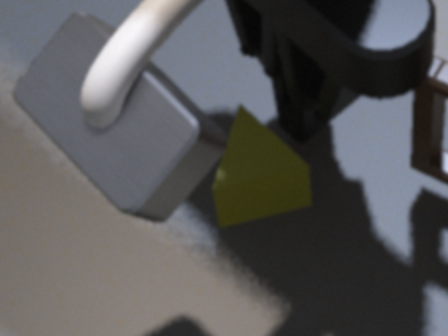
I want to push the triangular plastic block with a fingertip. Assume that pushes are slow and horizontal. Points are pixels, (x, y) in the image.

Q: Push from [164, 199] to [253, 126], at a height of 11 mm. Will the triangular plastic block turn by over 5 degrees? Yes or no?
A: Yes
